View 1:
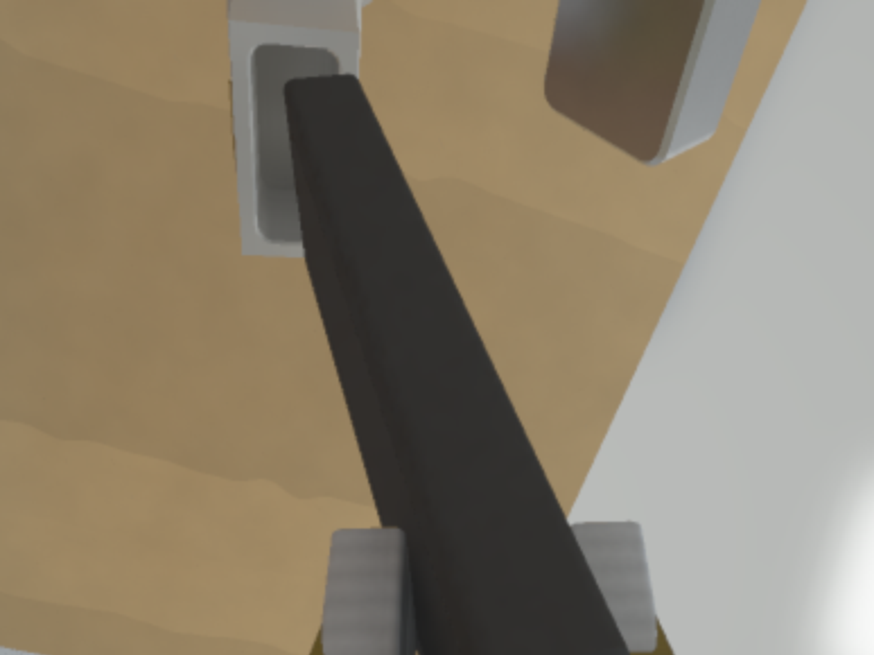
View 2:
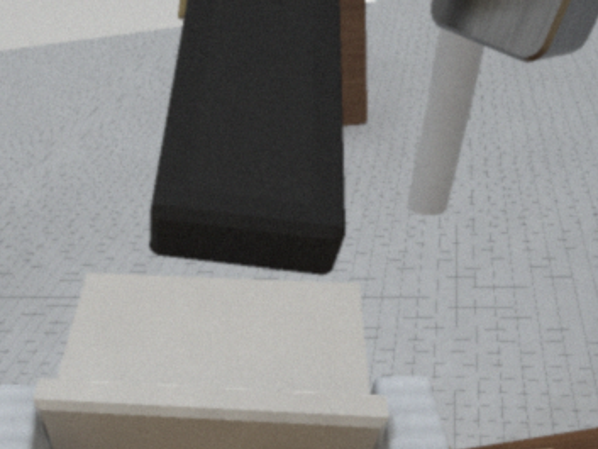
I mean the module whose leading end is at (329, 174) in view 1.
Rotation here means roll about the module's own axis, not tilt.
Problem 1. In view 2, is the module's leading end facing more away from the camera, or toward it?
toward

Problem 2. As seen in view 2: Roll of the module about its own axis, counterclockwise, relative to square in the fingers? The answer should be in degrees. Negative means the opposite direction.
+3

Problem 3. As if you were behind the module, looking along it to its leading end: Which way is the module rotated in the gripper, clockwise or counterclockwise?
clockwise
